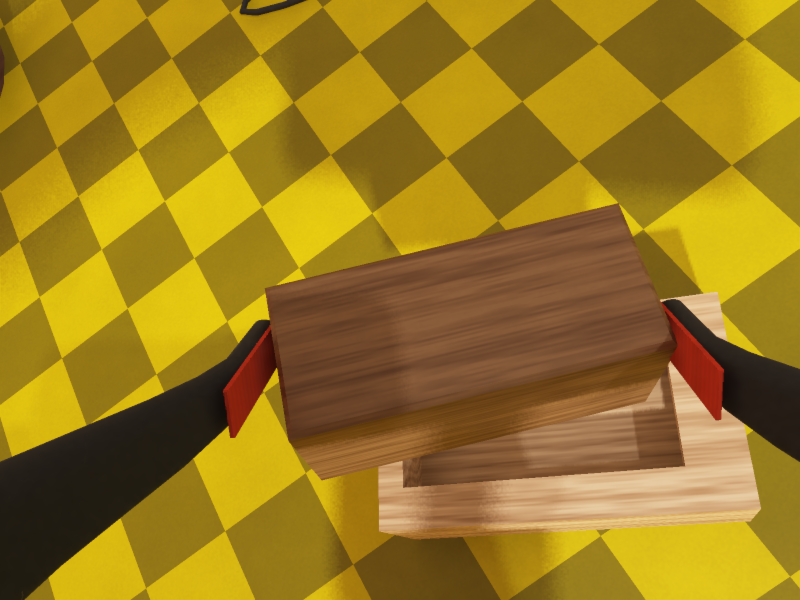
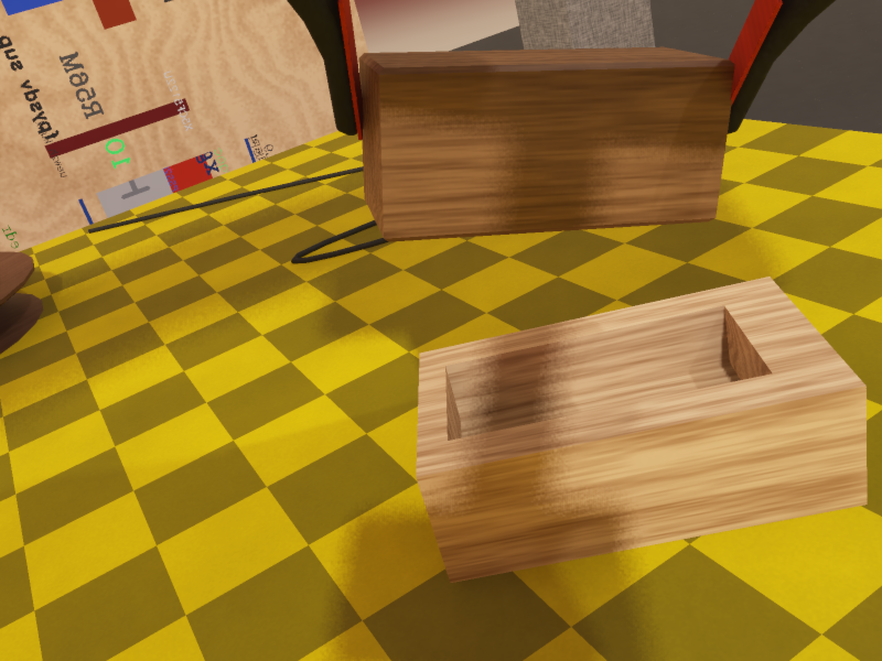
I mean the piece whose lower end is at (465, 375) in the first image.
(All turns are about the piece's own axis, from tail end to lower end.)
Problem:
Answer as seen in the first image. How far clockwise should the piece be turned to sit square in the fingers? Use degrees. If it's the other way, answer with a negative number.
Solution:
+12
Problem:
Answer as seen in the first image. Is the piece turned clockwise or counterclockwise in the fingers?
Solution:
Counterclockwise
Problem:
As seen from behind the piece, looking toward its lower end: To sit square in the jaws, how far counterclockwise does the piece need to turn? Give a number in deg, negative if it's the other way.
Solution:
-12
